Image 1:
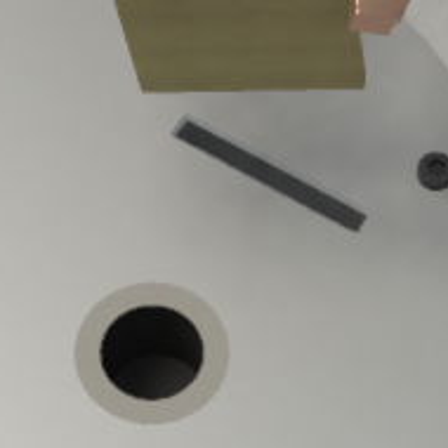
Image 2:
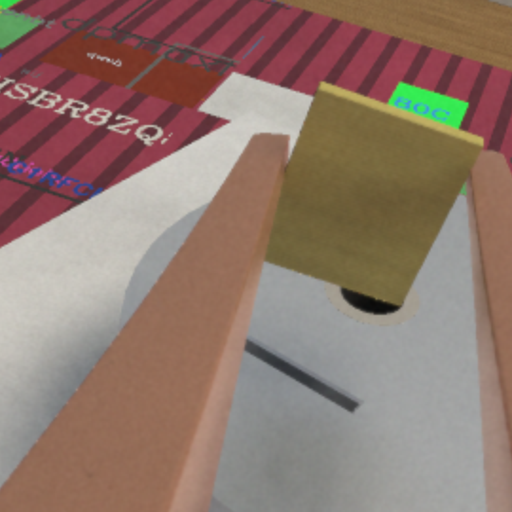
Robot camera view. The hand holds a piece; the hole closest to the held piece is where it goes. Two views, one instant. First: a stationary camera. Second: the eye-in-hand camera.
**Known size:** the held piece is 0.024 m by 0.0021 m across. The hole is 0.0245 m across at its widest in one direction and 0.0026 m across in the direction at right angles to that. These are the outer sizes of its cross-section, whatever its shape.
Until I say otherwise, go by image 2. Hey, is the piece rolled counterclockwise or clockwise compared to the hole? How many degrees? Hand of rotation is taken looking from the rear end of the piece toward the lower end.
counterclockwise, 27°

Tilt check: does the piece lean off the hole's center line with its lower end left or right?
left

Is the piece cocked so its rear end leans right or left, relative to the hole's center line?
right

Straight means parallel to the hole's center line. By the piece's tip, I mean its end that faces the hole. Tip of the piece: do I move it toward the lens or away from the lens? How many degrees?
Toward the lens, 4°

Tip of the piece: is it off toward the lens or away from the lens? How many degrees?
Away from the lens, 4°

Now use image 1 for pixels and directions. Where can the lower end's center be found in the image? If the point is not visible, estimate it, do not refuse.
[253, 84]

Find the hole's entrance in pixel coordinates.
[271, 173]

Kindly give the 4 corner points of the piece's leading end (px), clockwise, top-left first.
[143, 78], [365, 73], [364, 90], [142, 94]

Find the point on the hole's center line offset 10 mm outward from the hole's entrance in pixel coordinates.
[272, 128]

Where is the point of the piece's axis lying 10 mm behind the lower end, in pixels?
[240, 22]

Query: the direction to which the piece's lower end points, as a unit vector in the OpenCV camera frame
[0.11, 0.39, 0.92]

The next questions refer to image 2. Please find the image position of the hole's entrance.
[291, 368]

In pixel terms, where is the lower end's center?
[327, 278]

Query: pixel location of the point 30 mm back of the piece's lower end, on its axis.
[397, 124]

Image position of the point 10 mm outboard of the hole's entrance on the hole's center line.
[302, 320]

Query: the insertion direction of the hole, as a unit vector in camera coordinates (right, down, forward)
[-0.20, 0.86, 0.46]

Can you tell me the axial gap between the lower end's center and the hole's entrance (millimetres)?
18.7 mm

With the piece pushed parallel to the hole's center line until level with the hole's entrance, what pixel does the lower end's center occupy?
[305, 371]

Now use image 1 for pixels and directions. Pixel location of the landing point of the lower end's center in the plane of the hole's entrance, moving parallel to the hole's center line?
[252, 172]
